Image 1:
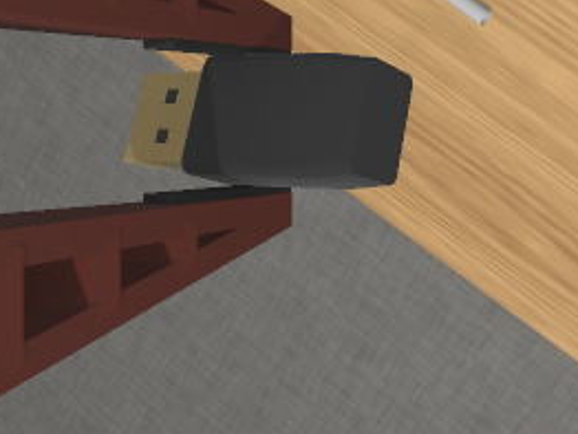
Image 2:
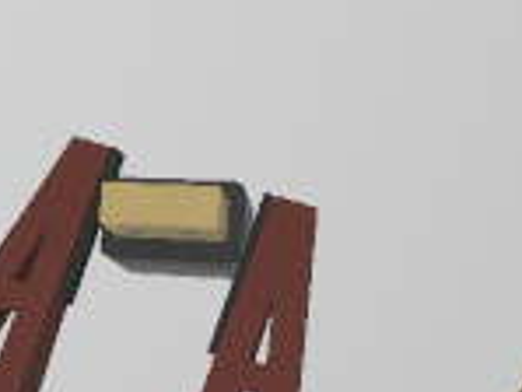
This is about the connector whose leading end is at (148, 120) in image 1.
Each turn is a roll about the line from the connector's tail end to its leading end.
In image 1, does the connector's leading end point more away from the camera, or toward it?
Away
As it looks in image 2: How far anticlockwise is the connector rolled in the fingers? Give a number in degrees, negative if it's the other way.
+15
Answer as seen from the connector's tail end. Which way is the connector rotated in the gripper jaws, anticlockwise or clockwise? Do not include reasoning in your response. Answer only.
Clockwise
